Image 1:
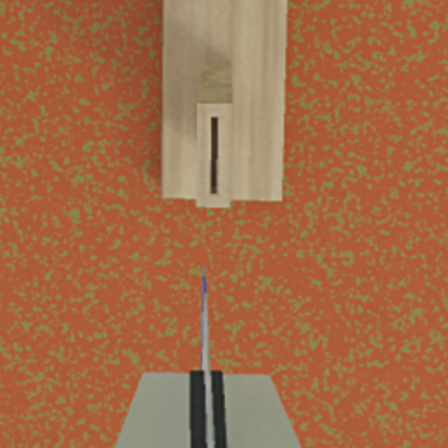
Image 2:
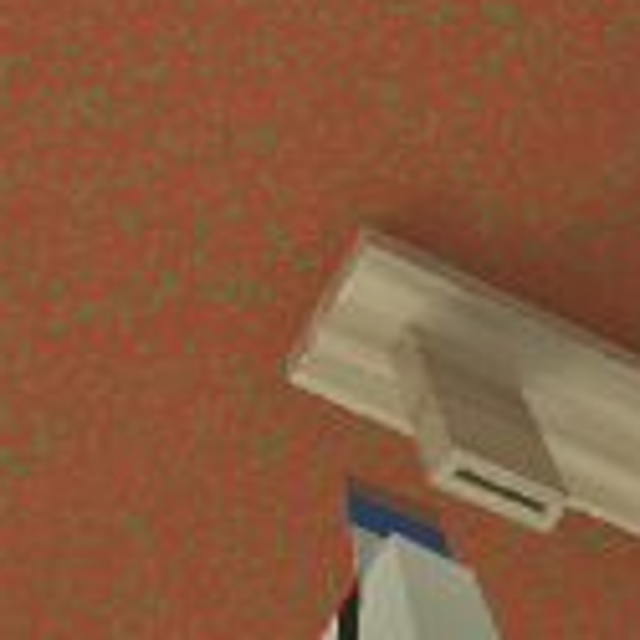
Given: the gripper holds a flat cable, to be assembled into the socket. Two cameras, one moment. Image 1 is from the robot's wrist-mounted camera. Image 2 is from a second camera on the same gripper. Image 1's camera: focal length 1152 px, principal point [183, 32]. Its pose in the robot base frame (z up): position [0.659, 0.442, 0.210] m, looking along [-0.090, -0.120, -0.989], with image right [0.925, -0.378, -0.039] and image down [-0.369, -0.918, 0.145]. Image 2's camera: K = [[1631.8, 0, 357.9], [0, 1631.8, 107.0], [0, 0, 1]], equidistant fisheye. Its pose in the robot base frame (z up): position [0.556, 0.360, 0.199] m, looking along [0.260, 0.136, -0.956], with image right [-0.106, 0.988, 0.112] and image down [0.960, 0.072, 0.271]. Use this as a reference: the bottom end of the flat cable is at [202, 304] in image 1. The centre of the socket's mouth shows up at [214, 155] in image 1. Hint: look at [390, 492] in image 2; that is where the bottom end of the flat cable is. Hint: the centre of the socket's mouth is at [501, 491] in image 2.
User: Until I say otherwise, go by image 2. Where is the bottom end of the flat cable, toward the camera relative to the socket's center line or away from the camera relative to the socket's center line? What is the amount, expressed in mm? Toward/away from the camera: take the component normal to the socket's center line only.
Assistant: 13 mm toward
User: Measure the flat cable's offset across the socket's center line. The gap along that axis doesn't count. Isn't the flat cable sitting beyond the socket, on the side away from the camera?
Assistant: No
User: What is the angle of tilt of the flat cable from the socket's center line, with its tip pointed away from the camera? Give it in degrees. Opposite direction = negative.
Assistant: -1.5
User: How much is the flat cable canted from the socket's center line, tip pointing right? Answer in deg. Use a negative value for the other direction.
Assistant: 1.6
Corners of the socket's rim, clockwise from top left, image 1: [211, 117], [218, 117], [216, 194], [210, 193]
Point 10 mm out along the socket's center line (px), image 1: [213, 173]
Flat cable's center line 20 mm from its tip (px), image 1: [205, 367]
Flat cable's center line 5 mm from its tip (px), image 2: [395, 519]
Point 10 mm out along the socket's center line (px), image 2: [519, 536]
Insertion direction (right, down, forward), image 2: [-0.11, -0.27, 0.96]
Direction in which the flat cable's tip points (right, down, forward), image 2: [-0.09, -0.30, 0.95]
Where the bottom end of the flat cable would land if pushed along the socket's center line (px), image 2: [372, 425]
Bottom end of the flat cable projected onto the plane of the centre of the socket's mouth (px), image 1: [205, 266]
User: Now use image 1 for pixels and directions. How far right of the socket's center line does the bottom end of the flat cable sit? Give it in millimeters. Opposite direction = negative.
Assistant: 0
